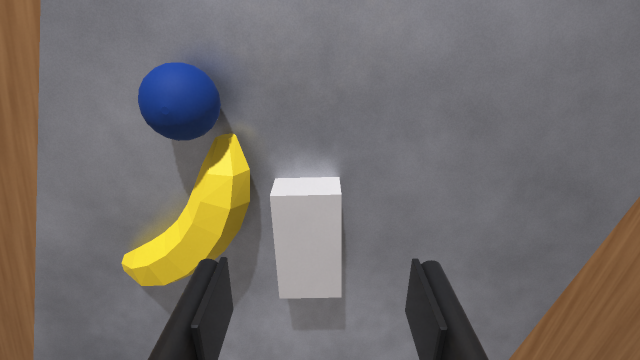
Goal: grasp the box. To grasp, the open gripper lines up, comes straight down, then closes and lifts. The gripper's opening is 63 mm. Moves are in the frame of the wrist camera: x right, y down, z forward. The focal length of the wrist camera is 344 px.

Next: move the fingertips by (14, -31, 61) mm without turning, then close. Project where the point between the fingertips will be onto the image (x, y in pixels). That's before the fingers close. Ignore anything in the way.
(346, 190)

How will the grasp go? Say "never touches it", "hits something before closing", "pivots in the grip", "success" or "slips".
hits something before closing

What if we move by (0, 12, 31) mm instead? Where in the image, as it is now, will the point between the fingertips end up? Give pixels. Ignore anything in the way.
(319, 290)

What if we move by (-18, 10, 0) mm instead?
(268, 312)
